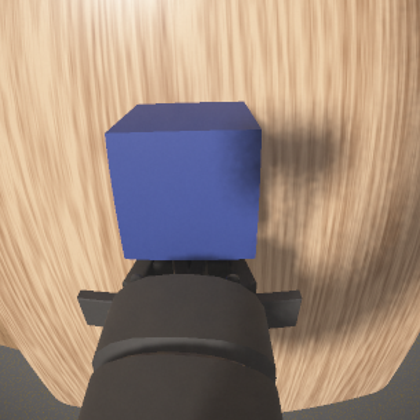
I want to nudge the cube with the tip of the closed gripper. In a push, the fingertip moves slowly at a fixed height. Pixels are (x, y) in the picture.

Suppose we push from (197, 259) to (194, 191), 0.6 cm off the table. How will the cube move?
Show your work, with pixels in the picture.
In the picture, it goes mostly up.
The center of mass is at (189, 173). Projected to the push's height, it's at (191, 157).
The push's line passes through the center of mass.
Pushing up, through the center of mass, slides it with almost no turn.
Answer: It slides along with almost no turn.
